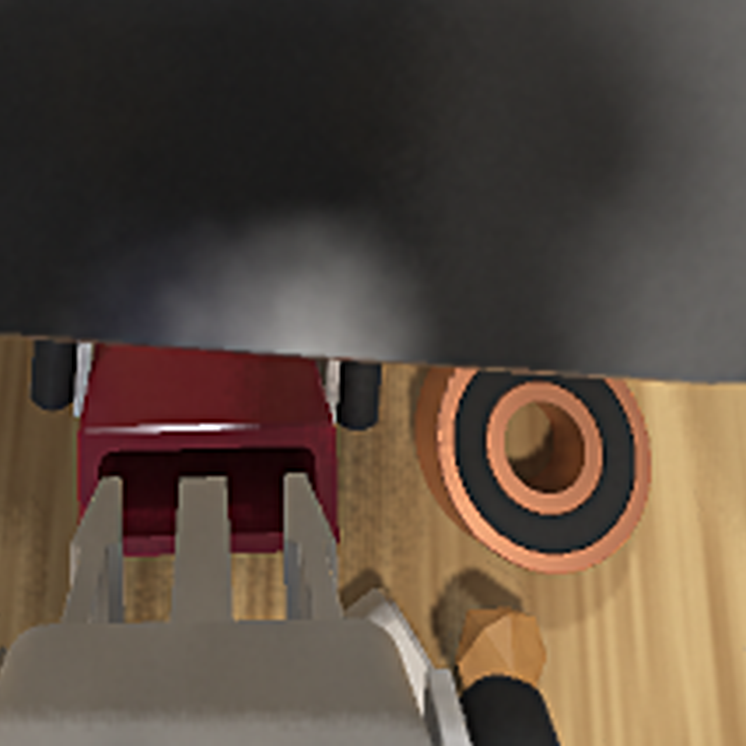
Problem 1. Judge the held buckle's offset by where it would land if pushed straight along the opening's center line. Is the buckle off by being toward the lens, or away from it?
Toward the lens, 3.5 mm.
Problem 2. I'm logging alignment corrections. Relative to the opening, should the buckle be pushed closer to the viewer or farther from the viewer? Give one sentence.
It should be pushed farther from the viewer.
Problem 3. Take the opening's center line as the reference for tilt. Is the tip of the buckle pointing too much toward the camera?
No
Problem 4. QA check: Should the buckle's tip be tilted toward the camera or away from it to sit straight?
The tip should be tilted 11° toward the camera.
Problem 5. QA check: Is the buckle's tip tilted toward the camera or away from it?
The tip is tilted 11° away from the camera.
